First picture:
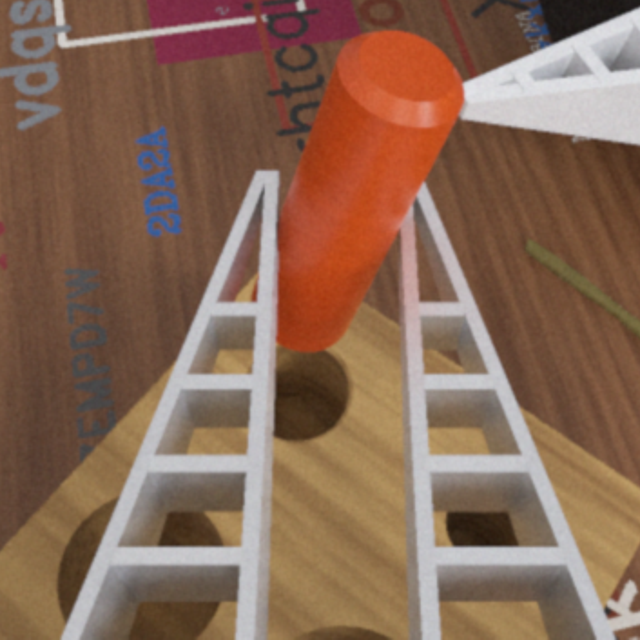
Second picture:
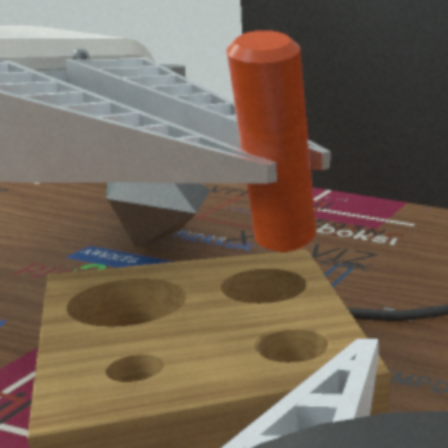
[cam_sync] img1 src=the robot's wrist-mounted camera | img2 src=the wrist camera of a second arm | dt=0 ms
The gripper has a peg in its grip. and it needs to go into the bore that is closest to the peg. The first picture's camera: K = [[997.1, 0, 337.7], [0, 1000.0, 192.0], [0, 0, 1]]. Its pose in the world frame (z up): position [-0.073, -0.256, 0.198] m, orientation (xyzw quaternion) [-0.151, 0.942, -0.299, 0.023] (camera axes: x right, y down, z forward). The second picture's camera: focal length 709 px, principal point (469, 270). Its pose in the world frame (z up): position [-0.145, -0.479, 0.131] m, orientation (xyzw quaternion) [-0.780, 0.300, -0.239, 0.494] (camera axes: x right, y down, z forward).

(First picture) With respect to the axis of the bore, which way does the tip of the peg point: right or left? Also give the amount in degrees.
left, 13°

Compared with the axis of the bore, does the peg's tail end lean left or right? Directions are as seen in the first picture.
right

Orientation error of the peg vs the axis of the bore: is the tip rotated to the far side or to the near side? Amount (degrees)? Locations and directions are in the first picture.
near side, 6°

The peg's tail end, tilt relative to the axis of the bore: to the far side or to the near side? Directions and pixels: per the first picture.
far side

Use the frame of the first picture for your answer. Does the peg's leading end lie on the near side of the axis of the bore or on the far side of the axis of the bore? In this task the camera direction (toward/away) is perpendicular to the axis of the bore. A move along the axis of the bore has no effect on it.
near side

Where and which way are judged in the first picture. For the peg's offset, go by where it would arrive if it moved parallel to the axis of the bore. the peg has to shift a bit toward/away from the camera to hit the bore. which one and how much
away, 1 mm
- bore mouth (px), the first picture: (296, 388)
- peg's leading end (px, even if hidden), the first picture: (297, 314)
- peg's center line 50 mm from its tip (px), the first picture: (399, 84)
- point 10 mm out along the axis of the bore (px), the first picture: (296, 364)
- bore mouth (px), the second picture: (292, 343)
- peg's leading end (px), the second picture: (286, 239)
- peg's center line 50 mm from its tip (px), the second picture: (264, 53)
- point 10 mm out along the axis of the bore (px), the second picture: (292, 311)
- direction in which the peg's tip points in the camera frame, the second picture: [-0.06, 0.79, 0.61]
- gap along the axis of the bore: 31 mm
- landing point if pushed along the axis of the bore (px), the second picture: (289, 342)
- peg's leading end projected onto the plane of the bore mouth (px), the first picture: (295, 395)

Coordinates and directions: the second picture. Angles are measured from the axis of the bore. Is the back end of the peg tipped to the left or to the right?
left
